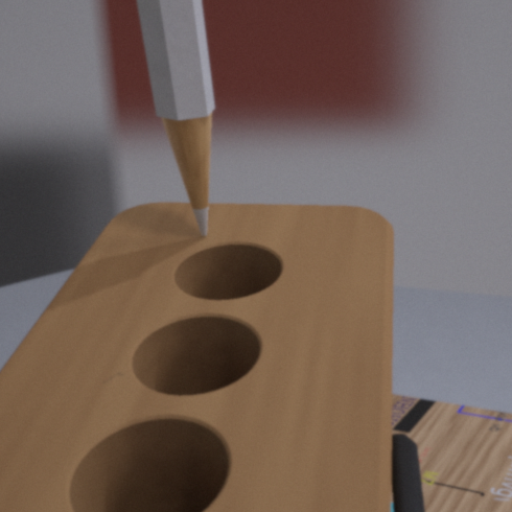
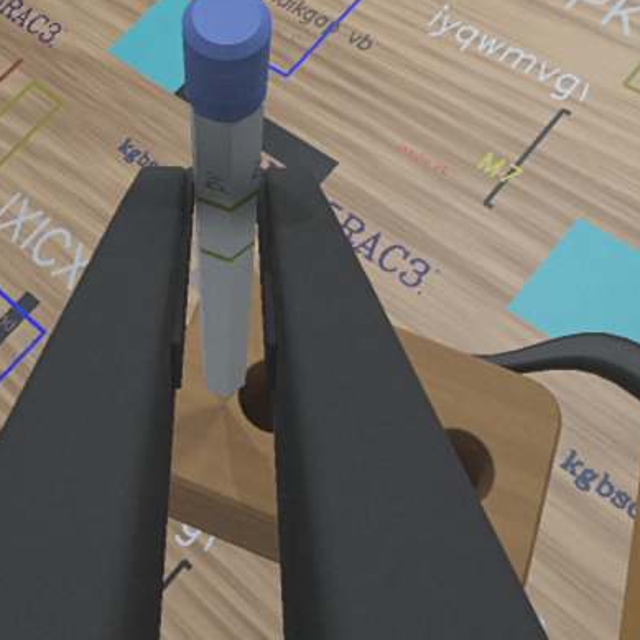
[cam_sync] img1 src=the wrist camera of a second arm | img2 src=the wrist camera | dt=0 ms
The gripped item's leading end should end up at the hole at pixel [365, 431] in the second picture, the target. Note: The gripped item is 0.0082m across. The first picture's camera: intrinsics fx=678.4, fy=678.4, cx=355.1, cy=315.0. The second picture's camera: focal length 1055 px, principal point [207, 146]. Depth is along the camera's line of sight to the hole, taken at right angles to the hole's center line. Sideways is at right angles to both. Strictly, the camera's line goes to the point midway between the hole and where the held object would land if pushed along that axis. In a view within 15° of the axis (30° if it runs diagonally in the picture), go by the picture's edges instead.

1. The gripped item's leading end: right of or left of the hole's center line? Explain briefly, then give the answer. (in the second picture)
Leading end at [223, 403], hole at [365, 431]
Gap along the axis ≈ 0.4 mm
Pushed straight in, it lands at [223, 403]
Its miss has a component of 138.3 px left
Scale that way ≈ 5.21 px/mm
Offset = 138.3 / 5.21 = 26.5 mm
Final answer: left
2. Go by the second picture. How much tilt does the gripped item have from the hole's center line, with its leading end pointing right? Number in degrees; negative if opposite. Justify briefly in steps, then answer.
Leading end at [223, 403]
50 mm back along its center line: [224, 316]
If it were straight, that would be at [246, 319]
The difference has a component of 20.8 px left
At about 6.49 px/mm, that's 20.8 / 6.49 = 3.2 mm
Its back end leans asin(3.2 / 50) = 4° that way, so its leading end points right
Final answer: 4
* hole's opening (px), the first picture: [196, 351]
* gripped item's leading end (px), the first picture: [204, 234]
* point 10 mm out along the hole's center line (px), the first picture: [183, 280]
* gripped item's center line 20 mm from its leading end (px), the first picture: [184, 101]
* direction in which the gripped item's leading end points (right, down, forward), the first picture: [0.02, 0.85, 0.53]
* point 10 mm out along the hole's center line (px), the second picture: [375, 418]
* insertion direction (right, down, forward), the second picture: [-0.06, 0.47, 0.88]
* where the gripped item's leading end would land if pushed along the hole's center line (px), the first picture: [204, 236]
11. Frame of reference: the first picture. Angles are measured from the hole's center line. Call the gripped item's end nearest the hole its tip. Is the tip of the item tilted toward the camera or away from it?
toward
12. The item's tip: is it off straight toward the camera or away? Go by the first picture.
Toward, by 4°.
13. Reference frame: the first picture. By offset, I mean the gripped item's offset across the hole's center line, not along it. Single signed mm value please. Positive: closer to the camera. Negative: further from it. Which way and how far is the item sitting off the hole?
-27.9
